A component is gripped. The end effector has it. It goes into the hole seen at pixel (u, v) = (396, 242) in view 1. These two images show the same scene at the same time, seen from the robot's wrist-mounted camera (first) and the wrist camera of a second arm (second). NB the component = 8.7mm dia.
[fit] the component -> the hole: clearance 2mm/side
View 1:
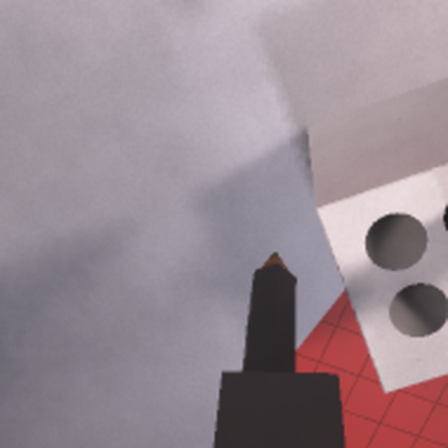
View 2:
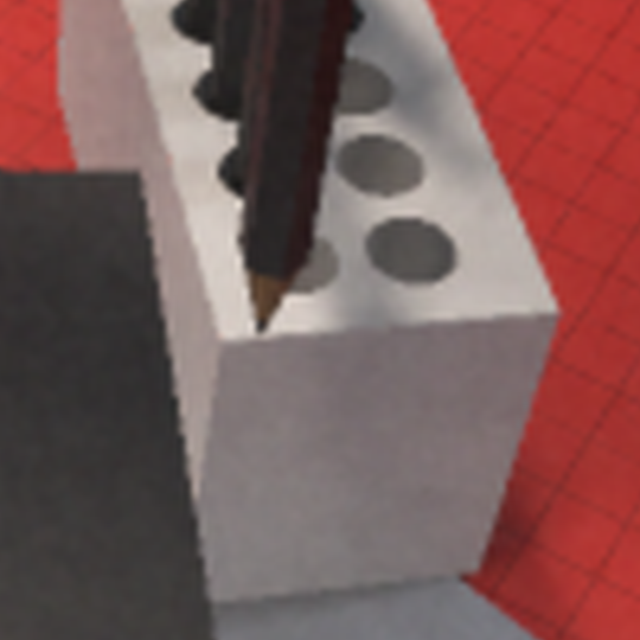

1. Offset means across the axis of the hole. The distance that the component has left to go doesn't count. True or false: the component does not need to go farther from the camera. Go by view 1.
False
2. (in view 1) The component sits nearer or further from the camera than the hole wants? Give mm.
Nearer, 6.0 mm.
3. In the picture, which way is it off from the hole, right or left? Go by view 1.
left
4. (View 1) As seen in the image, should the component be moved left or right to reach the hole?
Right
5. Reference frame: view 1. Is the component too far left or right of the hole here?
left
